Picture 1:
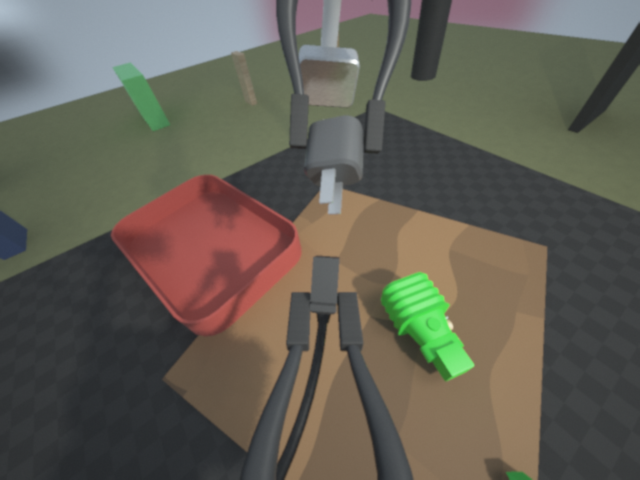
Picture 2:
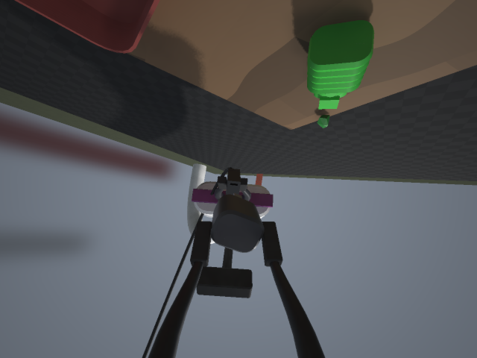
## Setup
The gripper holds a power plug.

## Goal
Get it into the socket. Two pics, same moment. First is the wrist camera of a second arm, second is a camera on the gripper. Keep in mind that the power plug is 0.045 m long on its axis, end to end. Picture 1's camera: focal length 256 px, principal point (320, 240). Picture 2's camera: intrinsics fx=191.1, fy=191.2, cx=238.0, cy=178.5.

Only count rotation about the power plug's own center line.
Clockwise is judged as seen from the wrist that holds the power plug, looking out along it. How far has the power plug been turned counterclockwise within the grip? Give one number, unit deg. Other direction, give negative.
-23
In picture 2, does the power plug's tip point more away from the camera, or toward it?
away
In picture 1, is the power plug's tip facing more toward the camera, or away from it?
toward
